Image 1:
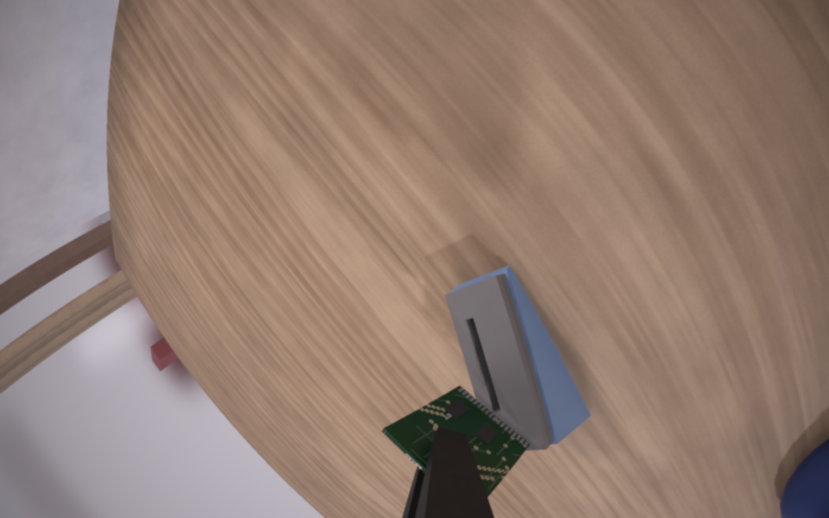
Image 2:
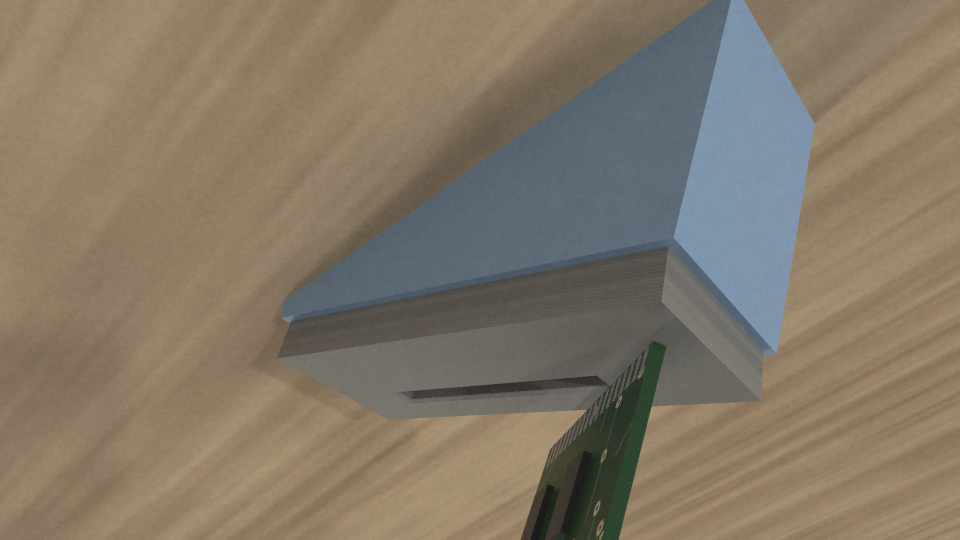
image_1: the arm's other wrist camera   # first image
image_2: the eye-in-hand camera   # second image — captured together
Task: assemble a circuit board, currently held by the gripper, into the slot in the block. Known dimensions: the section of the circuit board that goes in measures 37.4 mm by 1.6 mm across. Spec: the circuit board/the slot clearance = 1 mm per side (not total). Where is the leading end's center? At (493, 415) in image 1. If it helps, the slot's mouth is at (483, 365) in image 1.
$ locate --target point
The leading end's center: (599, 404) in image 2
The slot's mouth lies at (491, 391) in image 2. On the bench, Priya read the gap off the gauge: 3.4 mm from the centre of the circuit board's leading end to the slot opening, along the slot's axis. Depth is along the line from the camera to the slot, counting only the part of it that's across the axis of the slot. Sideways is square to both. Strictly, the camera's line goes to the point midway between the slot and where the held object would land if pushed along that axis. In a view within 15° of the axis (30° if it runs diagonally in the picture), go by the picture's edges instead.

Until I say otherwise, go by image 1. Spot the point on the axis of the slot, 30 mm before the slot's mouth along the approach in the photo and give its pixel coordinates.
(433, 390)
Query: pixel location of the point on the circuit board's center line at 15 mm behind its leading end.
(477, 430)
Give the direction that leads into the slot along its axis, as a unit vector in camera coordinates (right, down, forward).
[0.69, -0.09, 0.72]
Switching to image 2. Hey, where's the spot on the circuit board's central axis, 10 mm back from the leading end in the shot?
(579, 472)
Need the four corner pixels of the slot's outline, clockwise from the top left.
(396, 393), (595, 377), (609, 388), (410, 402)
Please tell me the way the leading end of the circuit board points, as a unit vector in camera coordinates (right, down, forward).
[0.34, -0.75, 0.57]
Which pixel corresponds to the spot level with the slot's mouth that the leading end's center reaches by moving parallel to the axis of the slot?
(603, 380)
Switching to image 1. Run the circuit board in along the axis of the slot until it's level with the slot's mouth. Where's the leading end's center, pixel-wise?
(498, 412)
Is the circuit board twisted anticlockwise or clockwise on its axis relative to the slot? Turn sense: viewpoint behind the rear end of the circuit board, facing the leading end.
Anticlockwise
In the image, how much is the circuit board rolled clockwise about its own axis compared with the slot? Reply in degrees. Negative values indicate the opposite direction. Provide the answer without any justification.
-38
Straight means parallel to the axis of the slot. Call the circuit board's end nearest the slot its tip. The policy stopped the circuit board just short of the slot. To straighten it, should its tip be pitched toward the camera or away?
Its tip should be pitched toward the camera.
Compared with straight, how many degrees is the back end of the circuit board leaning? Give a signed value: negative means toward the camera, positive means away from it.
-10°
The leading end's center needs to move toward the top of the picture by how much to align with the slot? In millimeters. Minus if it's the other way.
19.5
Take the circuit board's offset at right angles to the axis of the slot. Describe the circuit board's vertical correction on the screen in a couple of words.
Move it up
